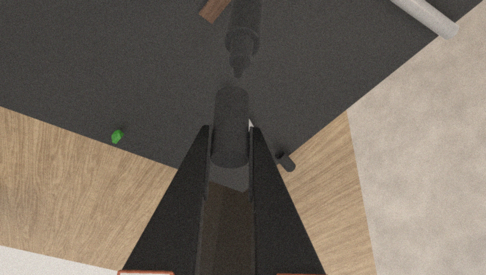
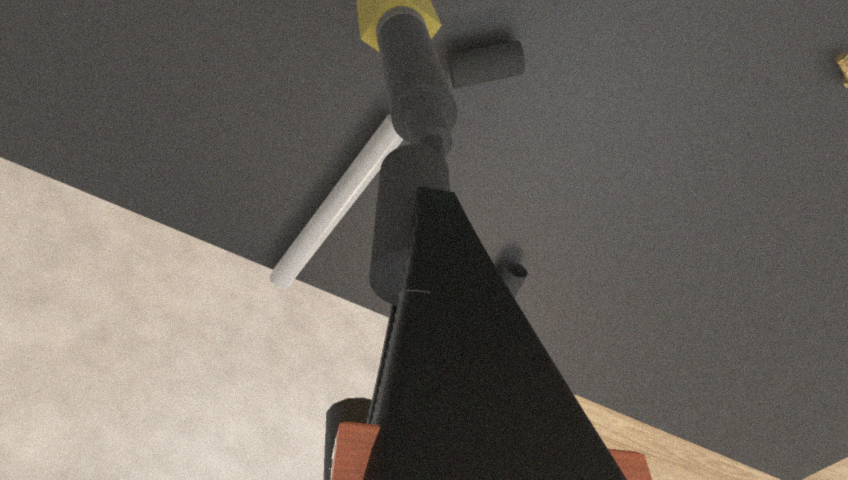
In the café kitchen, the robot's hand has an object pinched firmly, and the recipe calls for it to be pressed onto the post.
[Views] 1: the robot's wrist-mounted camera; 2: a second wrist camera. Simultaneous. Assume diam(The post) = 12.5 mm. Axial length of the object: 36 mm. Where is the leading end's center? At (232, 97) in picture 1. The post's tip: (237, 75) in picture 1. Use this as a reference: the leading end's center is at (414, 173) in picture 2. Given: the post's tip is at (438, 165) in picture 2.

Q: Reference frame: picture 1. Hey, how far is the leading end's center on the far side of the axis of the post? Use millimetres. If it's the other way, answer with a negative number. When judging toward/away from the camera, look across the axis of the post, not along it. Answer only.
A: 8

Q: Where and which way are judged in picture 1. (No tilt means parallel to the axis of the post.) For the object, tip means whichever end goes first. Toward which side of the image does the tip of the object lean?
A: Left

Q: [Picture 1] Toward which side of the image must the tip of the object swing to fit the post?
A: Right

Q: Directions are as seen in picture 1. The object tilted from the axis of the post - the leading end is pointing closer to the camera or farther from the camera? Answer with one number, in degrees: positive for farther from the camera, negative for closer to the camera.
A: -6
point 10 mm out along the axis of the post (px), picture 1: (235, 88)
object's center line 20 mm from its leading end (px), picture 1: (230, 129)
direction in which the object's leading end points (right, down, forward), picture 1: [0.01, -0.85, 0.53]
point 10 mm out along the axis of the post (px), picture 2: (444, 187)
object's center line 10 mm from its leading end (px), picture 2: (413, 198)
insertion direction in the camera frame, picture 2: [-0.13, -0.64, 0.76]
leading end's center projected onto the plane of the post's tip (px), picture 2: (411, 156)
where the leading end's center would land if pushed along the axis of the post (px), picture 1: (233, 86)

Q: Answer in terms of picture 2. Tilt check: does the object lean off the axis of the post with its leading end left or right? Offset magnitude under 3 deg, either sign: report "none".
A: right

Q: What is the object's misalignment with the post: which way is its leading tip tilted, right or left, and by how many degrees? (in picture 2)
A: Right, 8 degrees
